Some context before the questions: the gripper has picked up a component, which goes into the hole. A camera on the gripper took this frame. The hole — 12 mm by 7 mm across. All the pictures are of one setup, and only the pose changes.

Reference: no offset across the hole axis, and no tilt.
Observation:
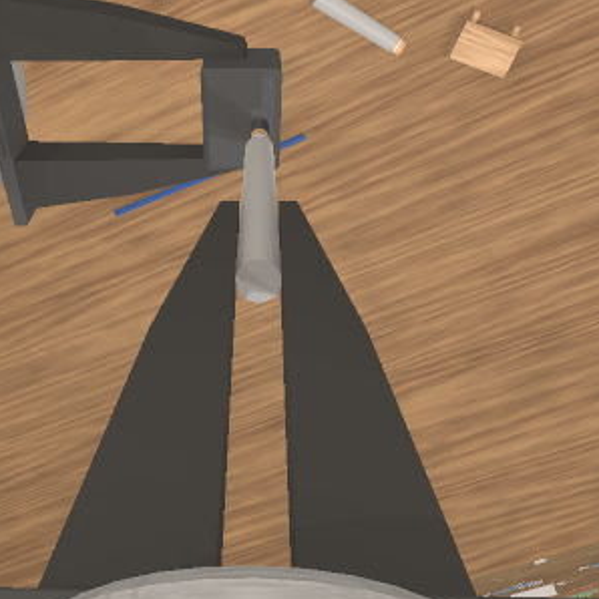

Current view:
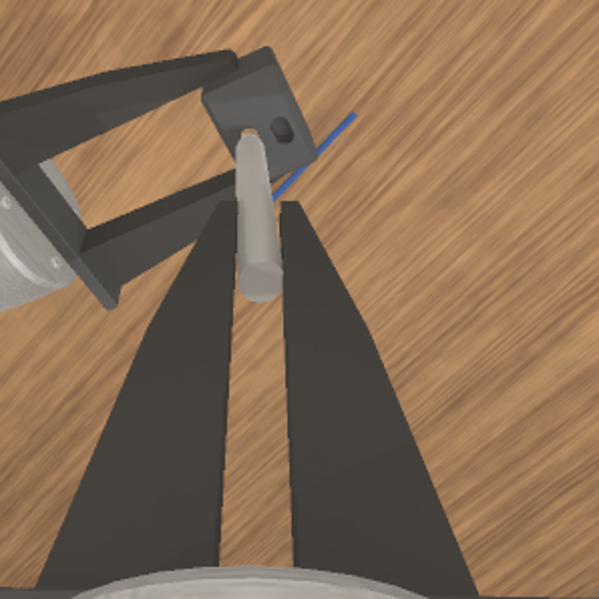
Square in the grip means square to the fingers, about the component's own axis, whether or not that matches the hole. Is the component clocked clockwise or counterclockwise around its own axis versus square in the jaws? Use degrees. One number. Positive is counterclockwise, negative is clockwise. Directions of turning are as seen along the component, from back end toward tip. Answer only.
-0.1

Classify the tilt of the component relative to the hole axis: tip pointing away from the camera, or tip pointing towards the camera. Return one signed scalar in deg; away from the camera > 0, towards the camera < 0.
-2.0

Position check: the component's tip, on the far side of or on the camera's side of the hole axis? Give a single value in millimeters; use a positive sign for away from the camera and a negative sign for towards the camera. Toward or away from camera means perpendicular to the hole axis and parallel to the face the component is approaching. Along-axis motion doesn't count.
1

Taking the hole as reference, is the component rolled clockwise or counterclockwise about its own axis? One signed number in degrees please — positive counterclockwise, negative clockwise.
-24.6

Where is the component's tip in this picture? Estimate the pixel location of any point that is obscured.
(249, 140)

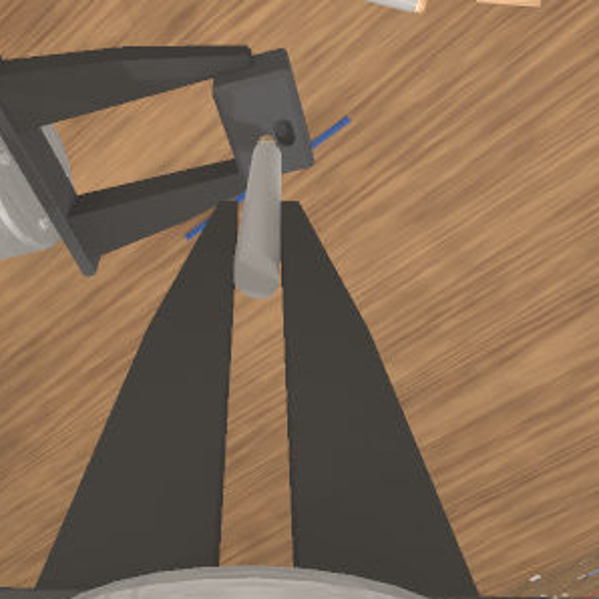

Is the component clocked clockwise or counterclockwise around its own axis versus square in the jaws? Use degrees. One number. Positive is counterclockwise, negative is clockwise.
12.6

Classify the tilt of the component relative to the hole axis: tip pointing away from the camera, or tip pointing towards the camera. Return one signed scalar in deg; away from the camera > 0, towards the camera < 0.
4.9

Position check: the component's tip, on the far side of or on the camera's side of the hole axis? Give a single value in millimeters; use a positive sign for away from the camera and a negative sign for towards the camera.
2

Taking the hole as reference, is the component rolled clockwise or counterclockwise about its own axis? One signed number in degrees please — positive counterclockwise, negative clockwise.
-3.1

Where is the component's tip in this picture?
(268, 148)

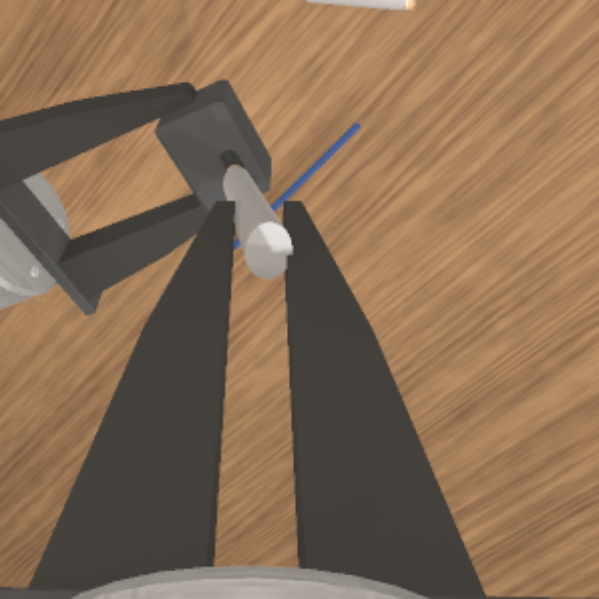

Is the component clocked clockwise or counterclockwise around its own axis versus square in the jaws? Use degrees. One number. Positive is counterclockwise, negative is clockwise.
1.3

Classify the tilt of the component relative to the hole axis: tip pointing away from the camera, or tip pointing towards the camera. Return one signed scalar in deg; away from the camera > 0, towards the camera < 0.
20.9

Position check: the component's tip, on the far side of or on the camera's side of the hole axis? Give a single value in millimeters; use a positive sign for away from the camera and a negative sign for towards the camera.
2

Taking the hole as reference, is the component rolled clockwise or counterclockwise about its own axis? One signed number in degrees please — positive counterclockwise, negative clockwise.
-26.3

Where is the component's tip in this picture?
(234, 178)

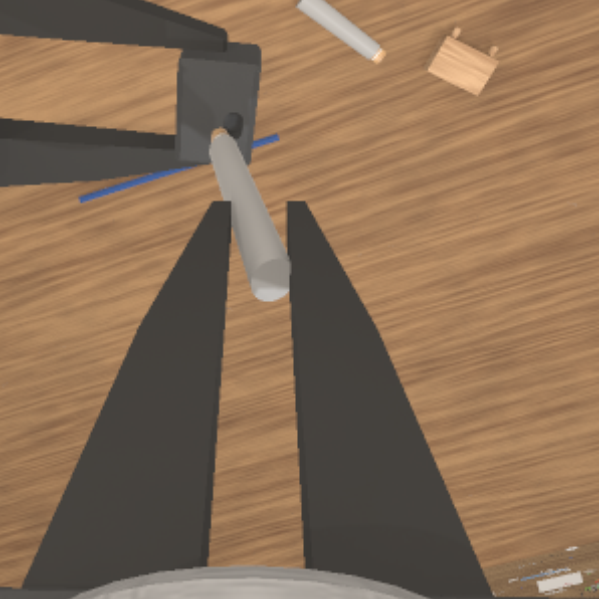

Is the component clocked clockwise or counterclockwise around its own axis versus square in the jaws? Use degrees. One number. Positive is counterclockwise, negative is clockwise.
-0.2

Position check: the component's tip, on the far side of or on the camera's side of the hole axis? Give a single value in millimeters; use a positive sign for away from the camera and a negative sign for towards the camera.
3

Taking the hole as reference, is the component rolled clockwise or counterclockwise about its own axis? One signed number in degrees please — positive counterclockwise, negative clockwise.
5.4

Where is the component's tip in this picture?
(219, 140)
